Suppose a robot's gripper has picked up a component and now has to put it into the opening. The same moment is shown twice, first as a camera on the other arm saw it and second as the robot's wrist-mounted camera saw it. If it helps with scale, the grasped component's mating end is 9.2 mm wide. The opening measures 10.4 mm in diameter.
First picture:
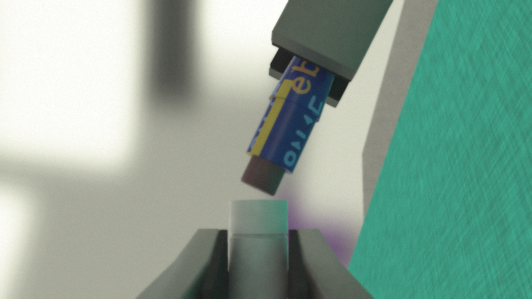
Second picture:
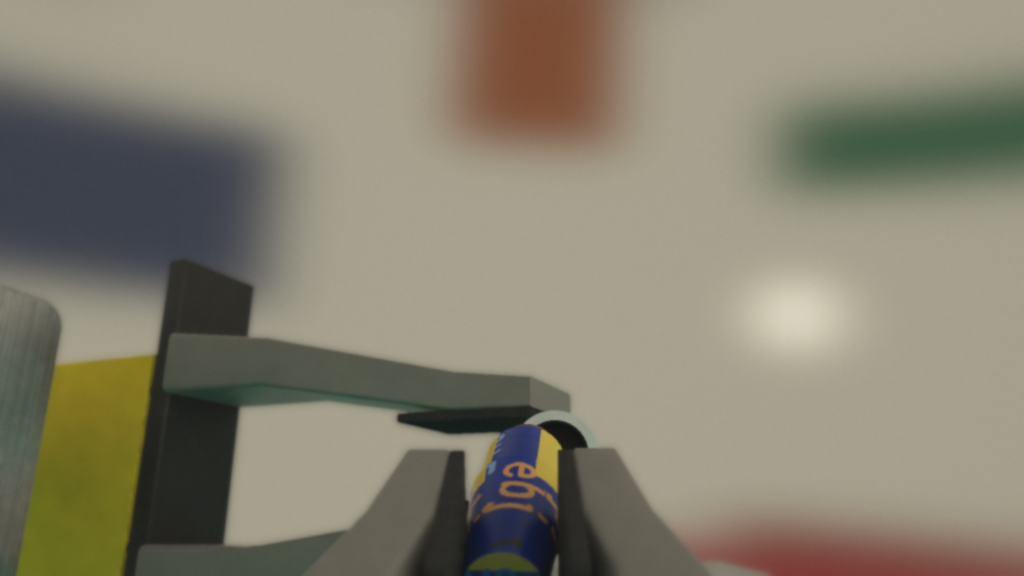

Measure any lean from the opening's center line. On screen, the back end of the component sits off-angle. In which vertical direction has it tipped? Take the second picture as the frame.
Down
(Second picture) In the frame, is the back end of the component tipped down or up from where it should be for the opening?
down
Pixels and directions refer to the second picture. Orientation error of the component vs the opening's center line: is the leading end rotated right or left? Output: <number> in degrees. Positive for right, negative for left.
1
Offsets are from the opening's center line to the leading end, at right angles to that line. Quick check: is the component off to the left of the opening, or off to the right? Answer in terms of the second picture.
It's off to the left.
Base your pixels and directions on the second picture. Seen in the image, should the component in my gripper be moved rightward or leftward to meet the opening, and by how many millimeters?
Rightward, 4.4 mm
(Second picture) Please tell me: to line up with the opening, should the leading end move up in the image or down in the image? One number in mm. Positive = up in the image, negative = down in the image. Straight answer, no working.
-0.4
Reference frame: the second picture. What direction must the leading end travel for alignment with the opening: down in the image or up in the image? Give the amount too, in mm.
down, 0.4 mm
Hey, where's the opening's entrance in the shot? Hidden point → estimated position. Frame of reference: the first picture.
(258, 201)
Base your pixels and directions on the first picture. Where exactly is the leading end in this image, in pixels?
(256, 188)
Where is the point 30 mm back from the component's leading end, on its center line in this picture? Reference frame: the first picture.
(307, 80)
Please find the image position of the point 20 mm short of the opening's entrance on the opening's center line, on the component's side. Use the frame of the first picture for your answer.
(258, 123)
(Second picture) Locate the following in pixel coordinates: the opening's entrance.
(554, 453)
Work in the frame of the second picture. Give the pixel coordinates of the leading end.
(528, 450)
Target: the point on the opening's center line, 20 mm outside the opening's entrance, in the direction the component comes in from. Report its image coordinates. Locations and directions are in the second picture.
(552, 439)
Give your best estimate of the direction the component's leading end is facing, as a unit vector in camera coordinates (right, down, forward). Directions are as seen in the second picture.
[0.08, -0.14, 0.99]
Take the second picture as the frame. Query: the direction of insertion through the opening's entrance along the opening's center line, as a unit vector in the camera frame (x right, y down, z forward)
[0.07, 0.30, 0.95]
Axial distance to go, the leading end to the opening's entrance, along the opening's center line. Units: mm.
2.8 mm
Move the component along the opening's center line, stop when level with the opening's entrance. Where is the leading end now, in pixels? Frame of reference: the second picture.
(528, 451)
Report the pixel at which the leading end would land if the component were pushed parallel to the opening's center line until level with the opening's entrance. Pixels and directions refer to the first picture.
(256, 200)
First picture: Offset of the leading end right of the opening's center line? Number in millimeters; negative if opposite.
-0.4
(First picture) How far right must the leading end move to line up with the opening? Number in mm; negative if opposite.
0.4
